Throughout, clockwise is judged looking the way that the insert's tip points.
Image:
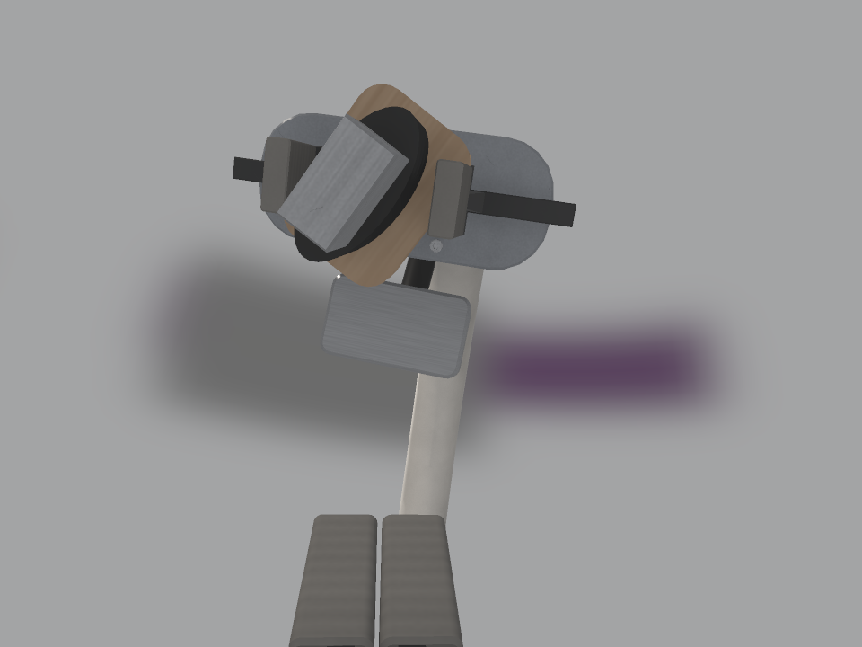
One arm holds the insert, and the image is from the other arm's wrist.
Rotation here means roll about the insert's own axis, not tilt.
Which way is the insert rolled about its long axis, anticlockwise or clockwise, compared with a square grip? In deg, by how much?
30° anticlockwise
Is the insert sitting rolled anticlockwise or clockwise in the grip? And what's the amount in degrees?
30° anticlockwise
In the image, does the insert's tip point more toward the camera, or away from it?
toward
